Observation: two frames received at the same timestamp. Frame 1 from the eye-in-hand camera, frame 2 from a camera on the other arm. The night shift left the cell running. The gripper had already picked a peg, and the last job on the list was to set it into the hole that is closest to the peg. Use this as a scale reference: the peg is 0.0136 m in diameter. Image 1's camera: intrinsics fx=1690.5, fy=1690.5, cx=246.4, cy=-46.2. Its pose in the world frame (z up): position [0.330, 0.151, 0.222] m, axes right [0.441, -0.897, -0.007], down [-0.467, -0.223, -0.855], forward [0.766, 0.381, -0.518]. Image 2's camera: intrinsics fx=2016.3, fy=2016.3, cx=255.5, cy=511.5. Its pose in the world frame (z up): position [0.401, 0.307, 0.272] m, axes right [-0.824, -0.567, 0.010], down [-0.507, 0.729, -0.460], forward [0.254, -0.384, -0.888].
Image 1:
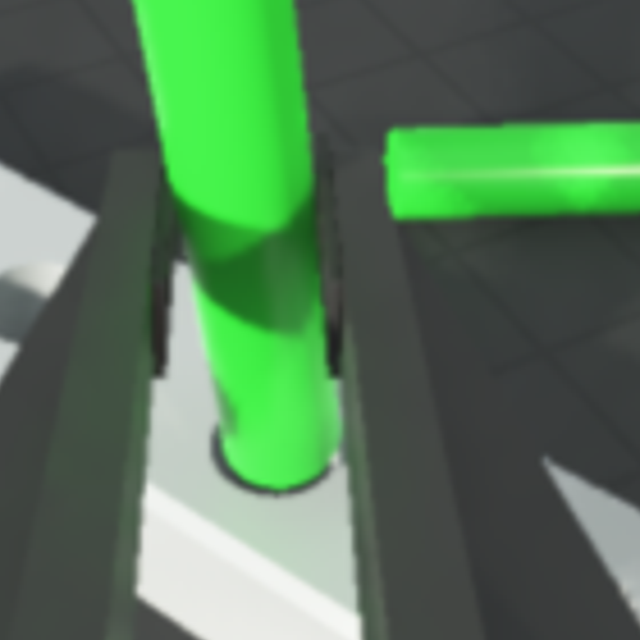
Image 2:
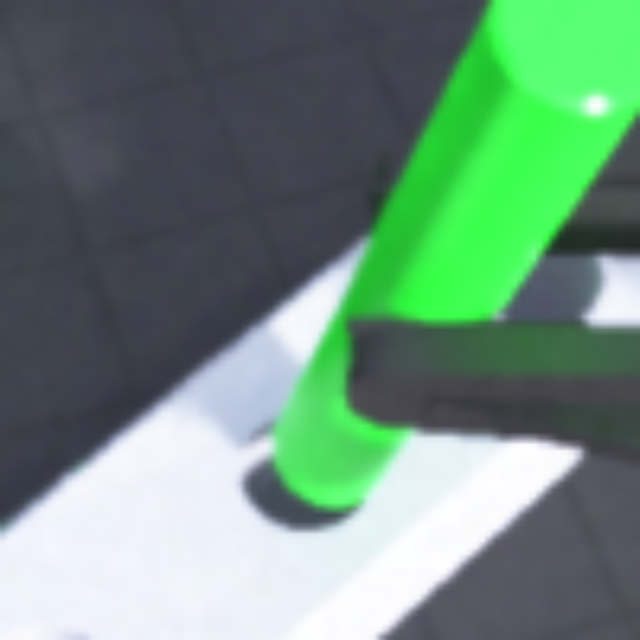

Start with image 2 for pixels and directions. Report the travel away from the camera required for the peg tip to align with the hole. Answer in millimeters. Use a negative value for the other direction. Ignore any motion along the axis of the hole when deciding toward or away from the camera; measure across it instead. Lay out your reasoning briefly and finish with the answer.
Image 2: tip at [329, 450], hole at [305, 471]
Image 1: tip at [282, 435], hole at [274, 445]
Let g be the gap along the axis, d the offset away from image 2's camera, and s the offset to the right in image 2
s ≈ 2.5 mm
In image 2 it looks 2.6 mm out along the axis: 0.48 g + 0.88 d - 0.01 s = 2.6
In image 1 it looks 1.0 mm out along the axis: 0.68 g + 0.06 d - 0.73 s = 1.0
Solving: g = 4.1 mm, d = 0.8 mm
So: -0.8
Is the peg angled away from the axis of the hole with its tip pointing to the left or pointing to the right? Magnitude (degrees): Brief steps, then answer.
Tip at [329, 450]
50 mm back along its center line: [451, 244]
If it were straight, that would be at [352, 183]
The difference has a component of 103.3 px to the right
At about 11.02 px/mm, that's 103.3 / 11.02 = 9.4 mm
Its upper end leans asin(9.4 / 50) = 11° that way, so its tip points to the left
So: 11° left
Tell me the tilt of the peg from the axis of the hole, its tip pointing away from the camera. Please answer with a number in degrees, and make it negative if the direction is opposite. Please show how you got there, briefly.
Tip at [329, 450]
50 mm back along its center line: [451, 244]
If it were straight, that would be at [352, 183]
The difference has a component of 46.8 px nearer to the camera
At about 9.01 px/mm, that's 46.8 / 9.01 = 5.2 mm
Its upper end leans asin(5.2 / 50) = 6° that way, so its tip points further from the camera
So: 6
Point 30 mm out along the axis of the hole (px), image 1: [275, 251]
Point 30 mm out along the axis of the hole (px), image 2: [314, 330]
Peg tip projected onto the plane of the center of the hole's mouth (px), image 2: [327, 468]
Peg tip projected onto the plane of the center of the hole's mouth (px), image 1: [282, 461]
